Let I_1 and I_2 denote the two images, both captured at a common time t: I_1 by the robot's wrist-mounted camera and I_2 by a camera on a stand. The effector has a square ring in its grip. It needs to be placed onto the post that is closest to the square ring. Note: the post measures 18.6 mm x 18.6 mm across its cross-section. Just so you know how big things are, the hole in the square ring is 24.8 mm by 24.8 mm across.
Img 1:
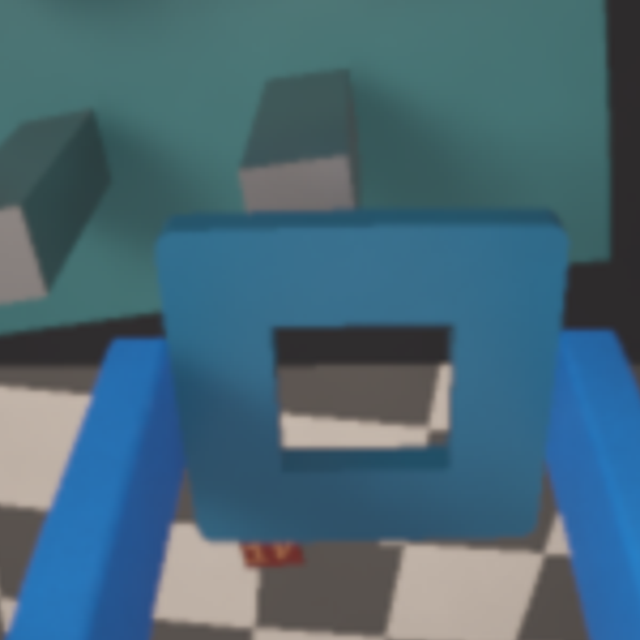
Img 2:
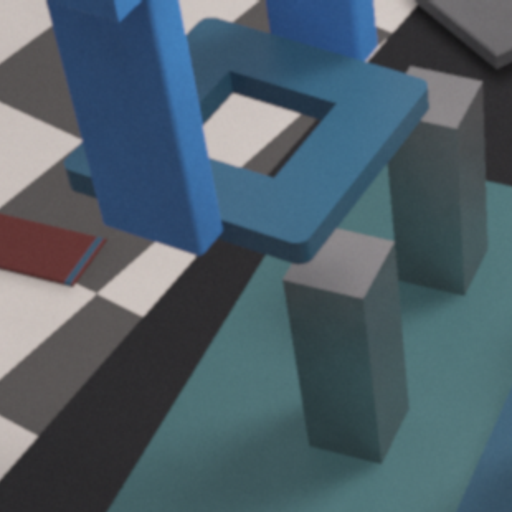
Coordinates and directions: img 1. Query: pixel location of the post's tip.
(300, 212)
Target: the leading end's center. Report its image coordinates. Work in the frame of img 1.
(364, 378)
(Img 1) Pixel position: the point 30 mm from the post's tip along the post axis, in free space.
(291, 296)
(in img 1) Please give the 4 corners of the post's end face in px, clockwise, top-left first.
(238, 170), (346, 156), (360, 254), (257, 266)
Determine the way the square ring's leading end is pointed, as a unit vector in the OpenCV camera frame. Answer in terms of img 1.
[-0.02, -0.56, 0.83]
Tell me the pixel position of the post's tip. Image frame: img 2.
(339, 260)
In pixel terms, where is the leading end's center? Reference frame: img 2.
(254, 145)
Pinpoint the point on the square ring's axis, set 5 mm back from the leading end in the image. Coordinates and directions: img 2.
(251, 126)
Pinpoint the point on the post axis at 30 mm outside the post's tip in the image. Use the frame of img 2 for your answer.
(326, 155)
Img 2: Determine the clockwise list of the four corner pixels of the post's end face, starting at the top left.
(316, 223), (394, 241), (363, 298), (282, 279)
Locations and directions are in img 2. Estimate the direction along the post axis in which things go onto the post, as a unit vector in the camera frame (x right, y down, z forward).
[-0.04, 0.66, 0.75]
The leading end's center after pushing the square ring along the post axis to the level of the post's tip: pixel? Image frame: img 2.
(276, 278)
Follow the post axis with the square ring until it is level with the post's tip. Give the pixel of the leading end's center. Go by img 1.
(362, 260)
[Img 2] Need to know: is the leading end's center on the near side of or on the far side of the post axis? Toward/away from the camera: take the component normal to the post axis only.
Near side
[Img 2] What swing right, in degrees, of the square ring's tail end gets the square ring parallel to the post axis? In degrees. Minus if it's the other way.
0
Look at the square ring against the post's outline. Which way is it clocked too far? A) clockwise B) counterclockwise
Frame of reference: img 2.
A
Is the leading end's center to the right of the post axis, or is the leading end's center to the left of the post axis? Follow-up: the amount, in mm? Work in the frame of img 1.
Right, 11.1 mm
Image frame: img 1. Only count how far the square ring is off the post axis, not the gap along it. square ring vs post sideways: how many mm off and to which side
11.1 mm, right
